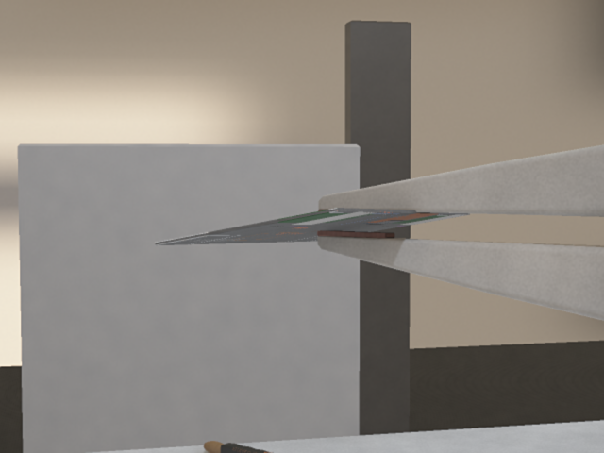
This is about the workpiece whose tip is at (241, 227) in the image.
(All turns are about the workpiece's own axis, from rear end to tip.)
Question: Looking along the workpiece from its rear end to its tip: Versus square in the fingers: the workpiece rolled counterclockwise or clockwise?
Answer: Clockwise
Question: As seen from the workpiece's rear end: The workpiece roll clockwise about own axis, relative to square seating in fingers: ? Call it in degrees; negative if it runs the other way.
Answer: +11
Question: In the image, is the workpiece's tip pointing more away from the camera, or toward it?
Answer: Toward
